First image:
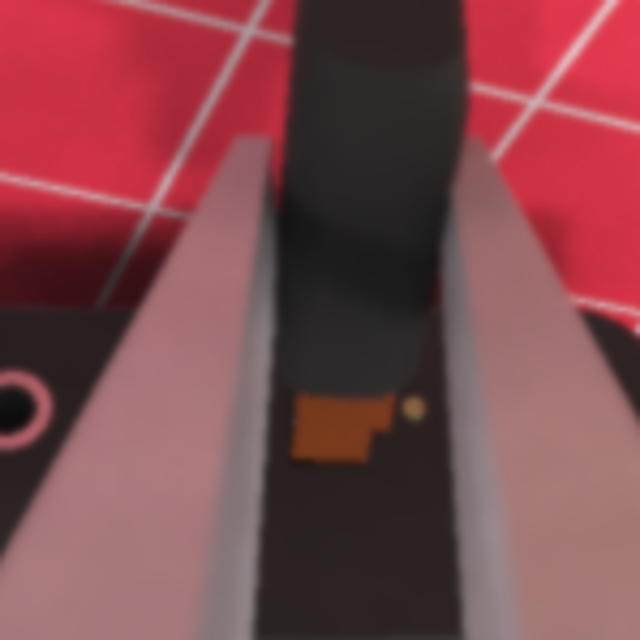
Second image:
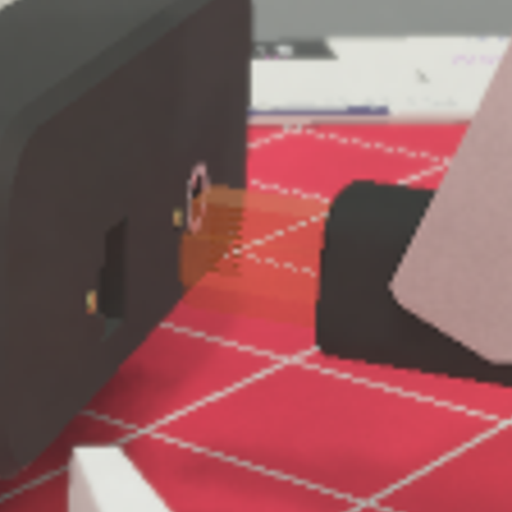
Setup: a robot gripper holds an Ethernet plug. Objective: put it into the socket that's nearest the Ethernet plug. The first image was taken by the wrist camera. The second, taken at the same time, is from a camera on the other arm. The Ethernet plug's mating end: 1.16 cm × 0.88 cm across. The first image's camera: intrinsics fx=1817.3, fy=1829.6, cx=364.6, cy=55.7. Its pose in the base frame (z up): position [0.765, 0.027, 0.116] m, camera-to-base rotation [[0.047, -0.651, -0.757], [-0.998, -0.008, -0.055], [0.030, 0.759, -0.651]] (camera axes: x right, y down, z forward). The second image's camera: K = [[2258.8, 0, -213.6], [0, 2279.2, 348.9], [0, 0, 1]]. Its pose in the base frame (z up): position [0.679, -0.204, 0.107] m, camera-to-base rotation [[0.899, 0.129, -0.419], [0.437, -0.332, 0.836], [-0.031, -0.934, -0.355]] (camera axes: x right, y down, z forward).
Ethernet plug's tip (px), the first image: (329, 405)
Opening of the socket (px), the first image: (326, 409)
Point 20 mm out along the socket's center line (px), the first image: (333, 296)
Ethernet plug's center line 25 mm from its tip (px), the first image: (353, 246)
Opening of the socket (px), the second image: (115, 277)
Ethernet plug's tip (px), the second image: (195, 245)
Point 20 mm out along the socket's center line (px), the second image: (297, 300)
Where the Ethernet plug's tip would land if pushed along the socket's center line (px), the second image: (116, 236)
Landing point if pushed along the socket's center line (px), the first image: (326, 452)

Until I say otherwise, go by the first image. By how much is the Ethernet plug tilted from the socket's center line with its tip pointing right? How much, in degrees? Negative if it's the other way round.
-3

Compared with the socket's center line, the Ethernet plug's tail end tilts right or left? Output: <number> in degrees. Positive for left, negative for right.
-3

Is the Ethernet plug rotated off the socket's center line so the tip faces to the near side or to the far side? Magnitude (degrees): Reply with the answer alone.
1° to the near side

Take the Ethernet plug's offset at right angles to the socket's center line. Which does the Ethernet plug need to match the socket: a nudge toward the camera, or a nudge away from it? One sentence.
It needs a nudge away from the camera.

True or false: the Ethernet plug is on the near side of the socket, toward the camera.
True

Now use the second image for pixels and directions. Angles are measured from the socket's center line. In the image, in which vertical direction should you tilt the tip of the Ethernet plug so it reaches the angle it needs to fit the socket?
Down

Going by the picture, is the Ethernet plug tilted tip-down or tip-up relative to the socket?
tip-up

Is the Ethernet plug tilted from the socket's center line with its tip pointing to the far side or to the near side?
Far side

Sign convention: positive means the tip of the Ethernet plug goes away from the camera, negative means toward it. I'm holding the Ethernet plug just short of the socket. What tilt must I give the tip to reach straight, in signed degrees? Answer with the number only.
-2
